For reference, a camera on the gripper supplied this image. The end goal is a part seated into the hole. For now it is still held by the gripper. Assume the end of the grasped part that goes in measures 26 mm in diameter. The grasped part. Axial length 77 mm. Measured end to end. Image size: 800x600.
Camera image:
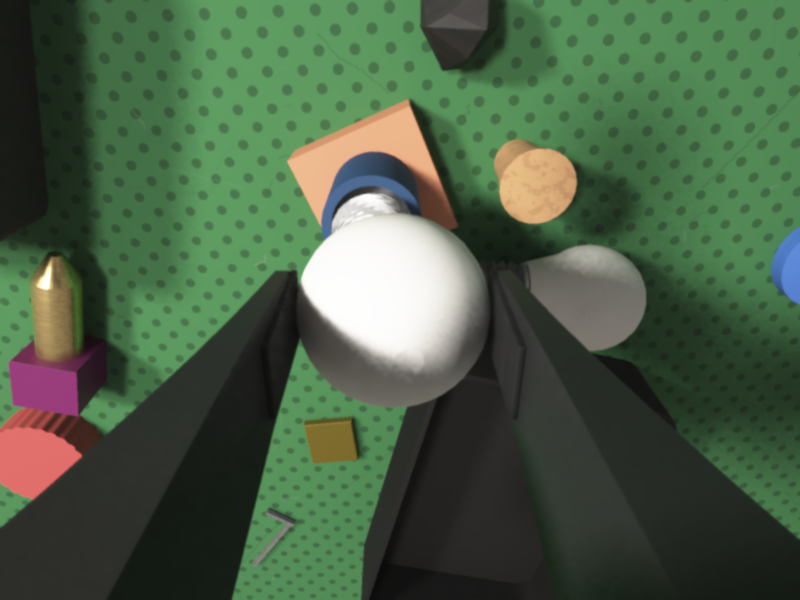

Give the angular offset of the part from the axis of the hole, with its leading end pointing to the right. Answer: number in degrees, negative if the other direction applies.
-8
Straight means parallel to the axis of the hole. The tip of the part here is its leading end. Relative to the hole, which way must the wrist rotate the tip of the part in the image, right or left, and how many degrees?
Right, 8 degrees
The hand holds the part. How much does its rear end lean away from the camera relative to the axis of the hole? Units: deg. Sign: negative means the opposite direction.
-1
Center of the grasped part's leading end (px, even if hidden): (370, 230)
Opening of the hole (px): (371, 225)
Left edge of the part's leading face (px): (334, 228)
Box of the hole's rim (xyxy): [331, 186, 412, 262]
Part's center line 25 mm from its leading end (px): (379, 260)
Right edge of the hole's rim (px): (411, 229)
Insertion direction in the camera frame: [0.00, -0.45, 0.89]
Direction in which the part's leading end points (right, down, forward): [-0.13, -0.45, 0.88]
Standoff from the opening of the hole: 8 mm
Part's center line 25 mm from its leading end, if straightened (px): (367, 261)
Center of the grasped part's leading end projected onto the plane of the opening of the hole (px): (371, 222)
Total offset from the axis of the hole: 1 mm
